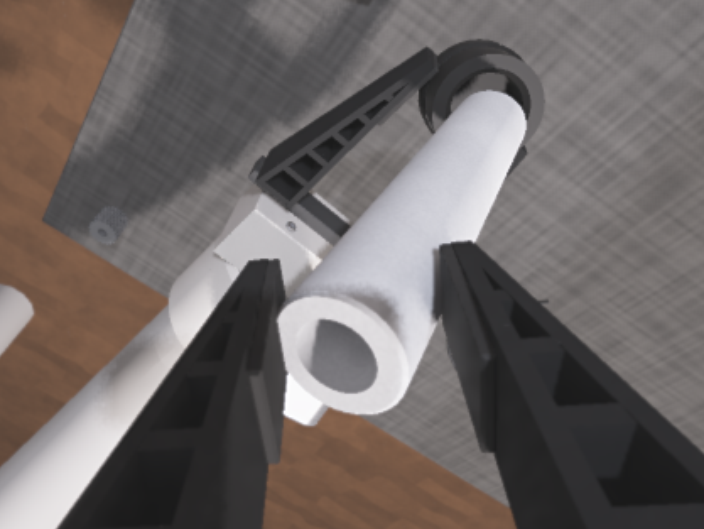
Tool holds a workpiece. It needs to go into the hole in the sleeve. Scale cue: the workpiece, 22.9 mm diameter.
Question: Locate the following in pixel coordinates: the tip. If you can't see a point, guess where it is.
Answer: [488, 125]

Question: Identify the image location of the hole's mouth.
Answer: [487, 109]

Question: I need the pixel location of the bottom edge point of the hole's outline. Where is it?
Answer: [483, 144]

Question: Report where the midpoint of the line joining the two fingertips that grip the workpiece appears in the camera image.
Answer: [362, 290]

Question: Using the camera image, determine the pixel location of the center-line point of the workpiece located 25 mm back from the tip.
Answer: [471, 150]

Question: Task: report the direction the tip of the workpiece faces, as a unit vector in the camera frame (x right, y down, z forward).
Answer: [0.46, -0.39, 0.79]

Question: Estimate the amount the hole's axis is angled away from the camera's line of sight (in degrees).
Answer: 21

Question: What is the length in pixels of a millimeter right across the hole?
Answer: 3.0

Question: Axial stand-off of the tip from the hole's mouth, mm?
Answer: 11.6 mm

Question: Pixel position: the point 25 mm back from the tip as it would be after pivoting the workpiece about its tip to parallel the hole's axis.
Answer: [510, 150]

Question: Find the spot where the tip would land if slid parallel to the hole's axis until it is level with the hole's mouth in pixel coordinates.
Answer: [479, 115]

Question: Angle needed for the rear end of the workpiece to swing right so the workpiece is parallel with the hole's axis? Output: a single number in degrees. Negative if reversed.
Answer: +25

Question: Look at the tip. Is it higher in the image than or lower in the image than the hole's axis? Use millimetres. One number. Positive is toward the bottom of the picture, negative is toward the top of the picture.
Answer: +2.1

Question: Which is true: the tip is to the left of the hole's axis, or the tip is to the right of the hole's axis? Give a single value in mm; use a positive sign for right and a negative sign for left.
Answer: -2.5

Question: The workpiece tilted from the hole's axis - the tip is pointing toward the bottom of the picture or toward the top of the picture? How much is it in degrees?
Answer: 2° up

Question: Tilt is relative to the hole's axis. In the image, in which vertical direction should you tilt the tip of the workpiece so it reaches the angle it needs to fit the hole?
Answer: Down
